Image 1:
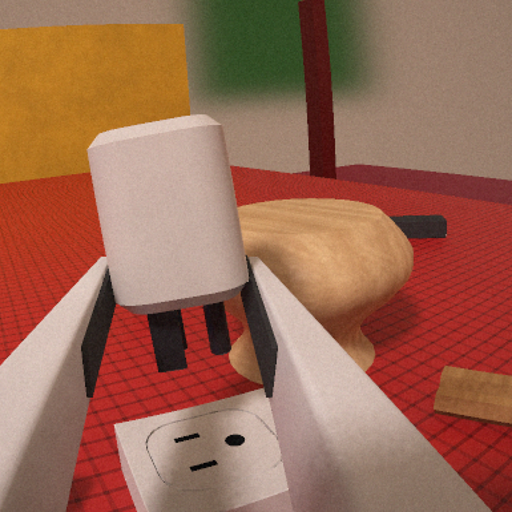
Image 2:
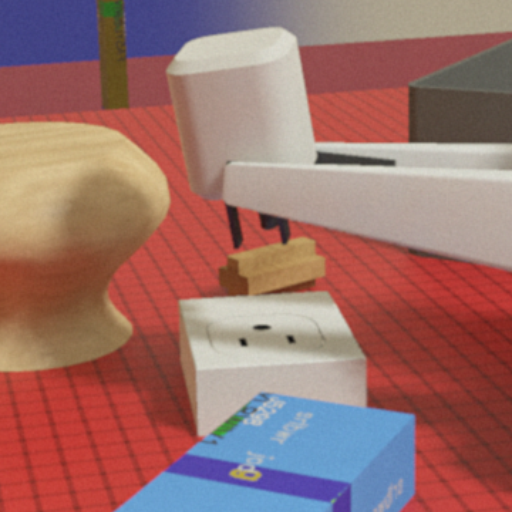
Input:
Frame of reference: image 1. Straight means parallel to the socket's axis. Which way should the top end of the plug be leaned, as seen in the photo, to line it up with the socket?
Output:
Right
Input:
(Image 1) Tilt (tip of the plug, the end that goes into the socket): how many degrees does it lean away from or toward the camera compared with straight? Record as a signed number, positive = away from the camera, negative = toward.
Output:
-8°
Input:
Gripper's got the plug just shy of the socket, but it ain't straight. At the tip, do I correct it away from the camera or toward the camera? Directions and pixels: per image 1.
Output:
Away
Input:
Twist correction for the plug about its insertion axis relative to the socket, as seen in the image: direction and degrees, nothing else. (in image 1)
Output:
counterclockwise 18°
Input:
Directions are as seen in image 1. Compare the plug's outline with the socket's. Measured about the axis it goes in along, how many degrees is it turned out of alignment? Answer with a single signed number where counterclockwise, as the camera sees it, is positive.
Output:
-18 degrees
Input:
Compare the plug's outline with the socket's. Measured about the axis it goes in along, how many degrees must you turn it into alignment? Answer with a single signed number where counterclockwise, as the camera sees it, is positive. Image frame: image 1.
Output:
+18 degrees
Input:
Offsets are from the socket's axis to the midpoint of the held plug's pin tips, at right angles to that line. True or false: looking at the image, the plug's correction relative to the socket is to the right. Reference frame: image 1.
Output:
True
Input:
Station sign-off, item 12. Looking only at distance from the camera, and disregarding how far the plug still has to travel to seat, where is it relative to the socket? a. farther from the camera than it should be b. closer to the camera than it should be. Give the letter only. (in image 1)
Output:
b
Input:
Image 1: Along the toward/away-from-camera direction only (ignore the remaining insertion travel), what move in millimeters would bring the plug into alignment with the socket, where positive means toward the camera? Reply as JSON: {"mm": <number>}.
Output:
{"mm": -1.7}
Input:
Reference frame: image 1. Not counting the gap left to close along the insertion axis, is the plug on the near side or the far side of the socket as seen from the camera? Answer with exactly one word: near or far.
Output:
near
